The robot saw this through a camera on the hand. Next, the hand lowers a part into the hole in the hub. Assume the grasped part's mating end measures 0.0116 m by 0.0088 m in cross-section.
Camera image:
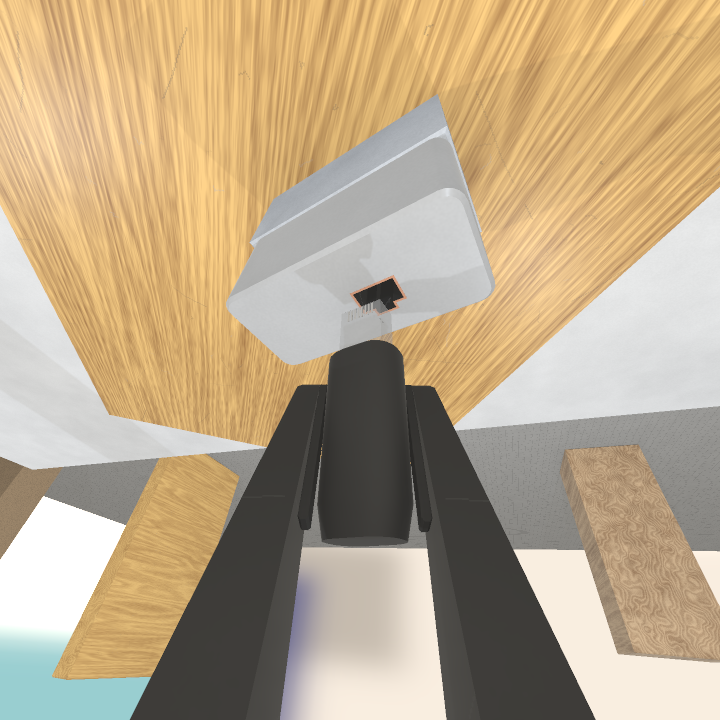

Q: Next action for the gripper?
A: Tilt the part's rear end 4 degrees to the left and 5 degrees toward the viewer, pivoting on its tip. Shift the part 2.8 mm to the right and 1.9 mm toward the viewer. Then push it straight in.
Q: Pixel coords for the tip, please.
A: (366, 313)
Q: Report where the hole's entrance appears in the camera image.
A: (378, 295)
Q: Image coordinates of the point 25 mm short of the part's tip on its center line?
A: (365, 395)
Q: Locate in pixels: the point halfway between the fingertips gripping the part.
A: (365, 390)
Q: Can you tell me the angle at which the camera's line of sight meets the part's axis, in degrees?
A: 47
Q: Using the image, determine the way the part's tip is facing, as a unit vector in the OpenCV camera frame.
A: [0.02, -0.82, 0.58]
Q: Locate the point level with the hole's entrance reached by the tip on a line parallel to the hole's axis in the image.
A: (367, 300)
